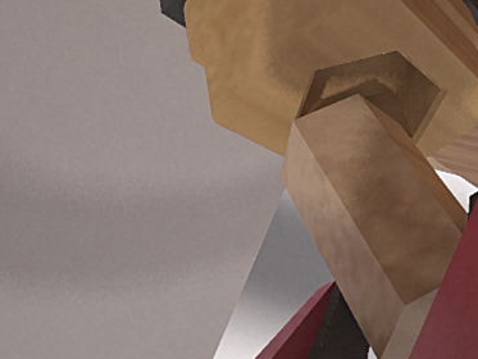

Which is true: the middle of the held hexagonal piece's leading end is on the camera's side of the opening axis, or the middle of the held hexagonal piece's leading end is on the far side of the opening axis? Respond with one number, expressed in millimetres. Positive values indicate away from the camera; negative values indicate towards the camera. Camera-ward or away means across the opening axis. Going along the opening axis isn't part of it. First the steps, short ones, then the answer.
Tip at [341, 150], opening at [370, 111]
Gap along the axis ≈ 4.5 mm
Pushed straight in, it lands at [336, 132]
Its miss has a component of 11.8 px away from the camera
Scale that way ≈ 3.54 px/mm
Offset = 11.8 / 3.54 = 3.3 mm
Answer: 3.3

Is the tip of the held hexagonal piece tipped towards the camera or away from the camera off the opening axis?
away

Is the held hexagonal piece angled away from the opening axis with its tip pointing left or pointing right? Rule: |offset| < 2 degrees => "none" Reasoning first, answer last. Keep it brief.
Tip at [341, 150]
30 mm back along its center line: [414, 261]
If it were straight, that would be at [379, 291]
The difference has a component of 41.2 px right
At about 6.22 px/mm, that's 41.2 / 6.22 = 6.6 mm
Its back end leans asin(6.6 / 30) = 13° that way, so its tip points left
Answer: left

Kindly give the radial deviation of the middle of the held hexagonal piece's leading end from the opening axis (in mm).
7.9 mm

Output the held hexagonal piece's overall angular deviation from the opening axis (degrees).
16 degrees
